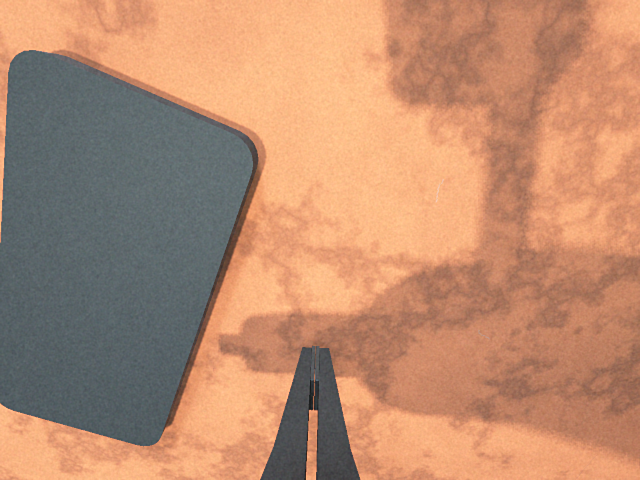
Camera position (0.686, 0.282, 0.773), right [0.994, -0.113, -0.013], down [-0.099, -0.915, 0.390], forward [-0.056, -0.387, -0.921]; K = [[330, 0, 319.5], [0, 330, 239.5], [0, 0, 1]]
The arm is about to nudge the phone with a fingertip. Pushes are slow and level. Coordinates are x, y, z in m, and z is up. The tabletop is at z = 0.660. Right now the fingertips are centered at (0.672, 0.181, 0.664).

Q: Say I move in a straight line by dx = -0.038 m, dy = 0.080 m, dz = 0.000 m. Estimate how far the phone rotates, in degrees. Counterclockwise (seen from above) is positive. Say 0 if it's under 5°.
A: 20

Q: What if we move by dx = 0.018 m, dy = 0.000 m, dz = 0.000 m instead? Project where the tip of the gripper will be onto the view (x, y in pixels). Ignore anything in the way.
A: (357, 356)
